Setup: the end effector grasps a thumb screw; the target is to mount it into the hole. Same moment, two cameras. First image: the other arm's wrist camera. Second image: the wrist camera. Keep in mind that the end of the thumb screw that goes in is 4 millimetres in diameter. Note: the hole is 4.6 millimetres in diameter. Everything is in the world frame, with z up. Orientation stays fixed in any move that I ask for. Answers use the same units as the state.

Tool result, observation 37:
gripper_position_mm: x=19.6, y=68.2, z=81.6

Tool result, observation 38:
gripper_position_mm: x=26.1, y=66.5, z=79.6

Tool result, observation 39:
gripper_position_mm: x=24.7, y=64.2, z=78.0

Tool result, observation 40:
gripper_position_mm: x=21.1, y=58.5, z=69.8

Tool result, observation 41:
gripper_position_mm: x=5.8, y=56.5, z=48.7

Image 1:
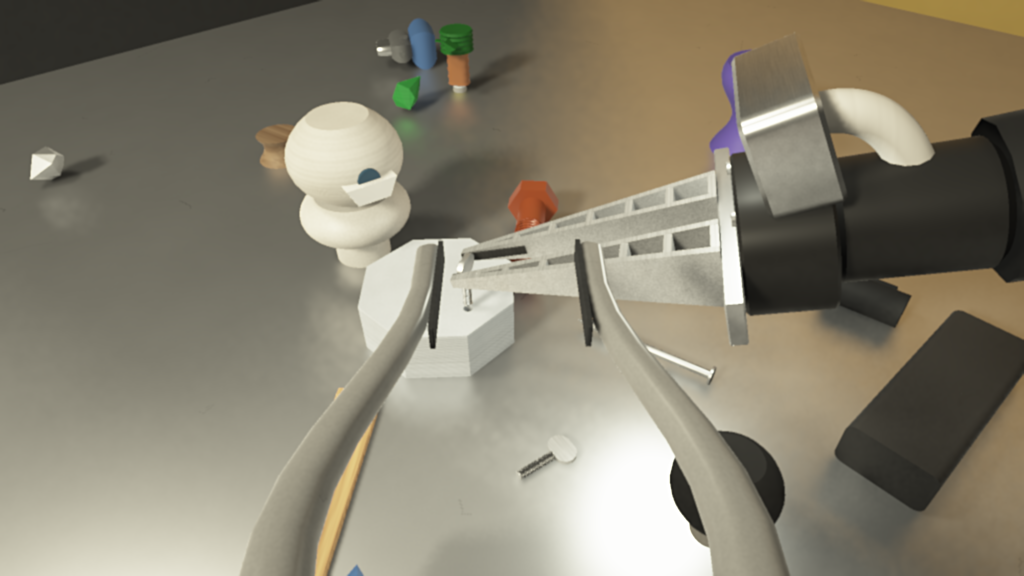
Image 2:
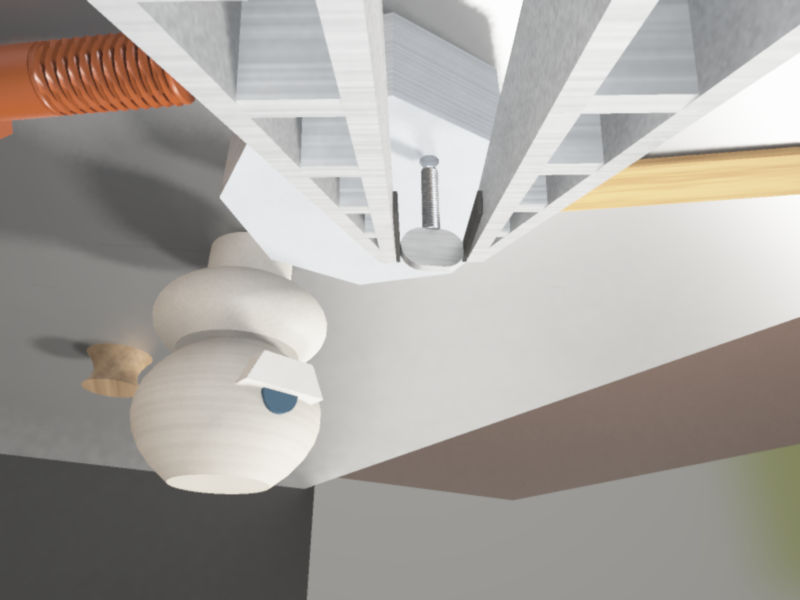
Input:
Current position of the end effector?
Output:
x=5.8, y=56.5, z=48.7
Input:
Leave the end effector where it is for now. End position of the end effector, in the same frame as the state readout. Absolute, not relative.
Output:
x=5.8, y=56.5, z=48.7
